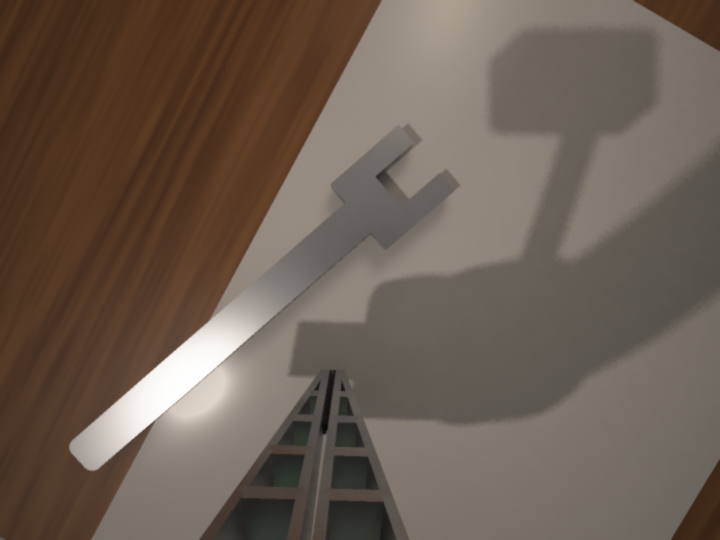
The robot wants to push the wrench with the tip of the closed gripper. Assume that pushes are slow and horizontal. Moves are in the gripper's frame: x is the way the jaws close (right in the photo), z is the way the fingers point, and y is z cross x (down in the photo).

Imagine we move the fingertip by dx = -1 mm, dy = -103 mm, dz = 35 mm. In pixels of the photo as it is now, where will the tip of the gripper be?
(338, 139)

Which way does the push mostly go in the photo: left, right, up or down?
up

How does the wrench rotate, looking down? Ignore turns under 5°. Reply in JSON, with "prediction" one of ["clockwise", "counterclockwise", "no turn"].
{"prediction": "counterclockwise"}
